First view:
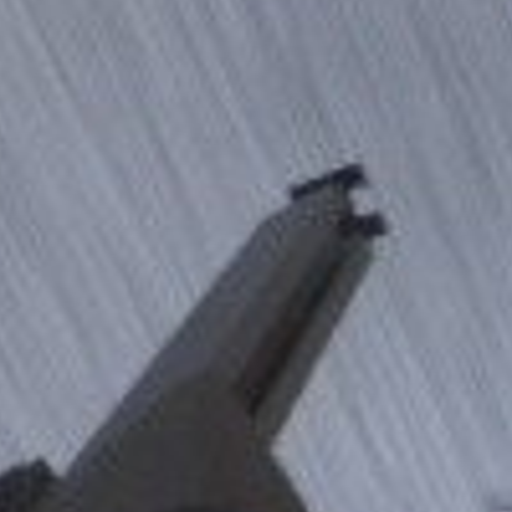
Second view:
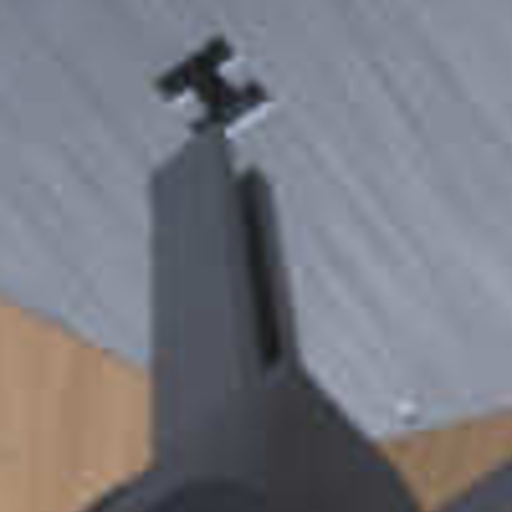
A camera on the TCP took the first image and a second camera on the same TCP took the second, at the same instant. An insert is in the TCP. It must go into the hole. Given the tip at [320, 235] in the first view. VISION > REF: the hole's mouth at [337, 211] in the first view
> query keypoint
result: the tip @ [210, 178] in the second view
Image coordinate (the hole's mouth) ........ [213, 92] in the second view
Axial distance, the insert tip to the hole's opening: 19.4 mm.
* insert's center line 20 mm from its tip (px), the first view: [281, 295]
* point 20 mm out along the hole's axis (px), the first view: [303, 262]
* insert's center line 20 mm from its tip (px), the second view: [217, 253]
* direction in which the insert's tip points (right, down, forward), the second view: [-0.19, -0.51, 0.84]
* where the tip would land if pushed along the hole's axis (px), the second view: [205, 118]
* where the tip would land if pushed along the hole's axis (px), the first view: [351, 188]

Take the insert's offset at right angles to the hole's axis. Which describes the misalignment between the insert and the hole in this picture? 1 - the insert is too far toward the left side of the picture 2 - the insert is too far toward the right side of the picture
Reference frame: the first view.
2

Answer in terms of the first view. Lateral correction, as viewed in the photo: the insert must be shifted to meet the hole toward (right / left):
Left

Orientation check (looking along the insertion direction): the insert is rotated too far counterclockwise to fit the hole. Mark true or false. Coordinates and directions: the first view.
True

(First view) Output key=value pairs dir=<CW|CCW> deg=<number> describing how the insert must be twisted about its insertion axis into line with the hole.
dir=CW deg=6

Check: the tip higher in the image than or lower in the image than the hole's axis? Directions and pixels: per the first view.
higher
